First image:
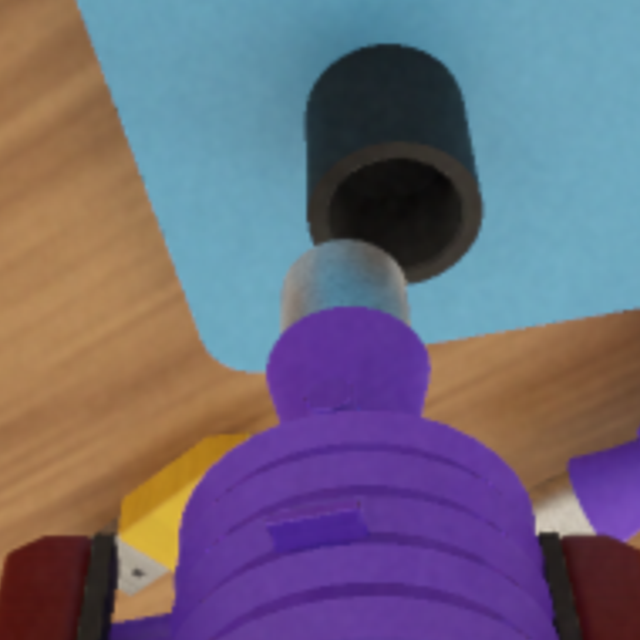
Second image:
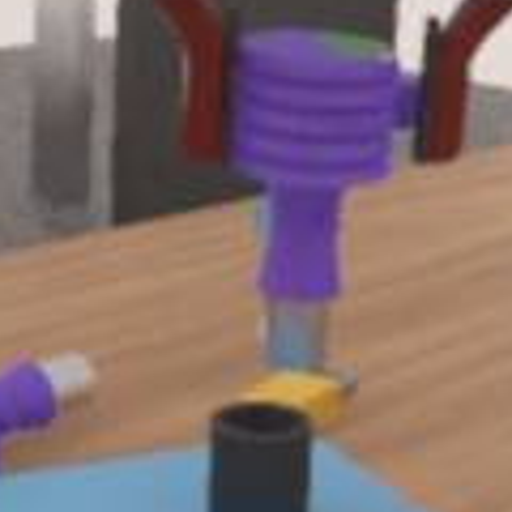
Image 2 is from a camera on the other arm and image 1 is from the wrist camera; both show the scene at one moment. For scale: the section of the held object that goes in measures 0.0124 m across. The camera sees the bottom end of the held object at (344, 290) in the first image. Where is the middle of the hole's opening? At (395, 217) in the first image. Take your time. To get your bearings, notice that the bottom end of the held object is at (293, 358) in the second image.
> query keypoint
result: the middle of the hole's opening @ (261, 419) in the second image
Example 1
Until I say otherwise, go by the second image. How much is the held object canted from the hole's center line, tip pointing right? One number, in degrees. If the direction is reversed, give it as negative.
-1
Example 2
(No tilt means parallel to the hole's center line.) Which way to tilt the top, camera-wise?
Away from the camera.
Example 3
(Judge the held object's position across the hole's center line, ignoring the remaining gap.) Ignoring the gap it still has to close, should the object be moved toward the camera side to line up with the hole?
Yes
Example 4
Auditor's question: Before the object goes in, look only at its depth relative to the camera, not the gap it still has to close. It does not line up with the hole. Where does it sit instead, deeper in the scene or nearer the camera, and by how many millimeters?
Deeper in the scene, 2.6 mm
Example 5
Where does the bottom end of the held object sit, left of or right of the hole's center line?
right
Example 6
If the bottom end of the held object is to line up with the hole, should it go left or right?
left
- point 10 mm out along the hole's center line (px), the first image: (401, 277)
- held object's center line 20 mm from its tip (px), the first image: (350, 419)
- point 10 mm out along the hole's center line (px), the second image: (263, 365)
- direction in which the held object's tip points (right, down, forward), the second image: [-0.10, 0.93, 0.35]
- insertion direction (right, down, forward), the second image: [-0.07, 0.96, 0.29]
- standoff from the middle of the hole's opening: 10.5 mm
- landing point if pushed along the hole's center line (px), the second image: (291, 415)
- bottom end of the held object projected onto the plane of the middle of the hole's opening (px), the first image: (340, 226)
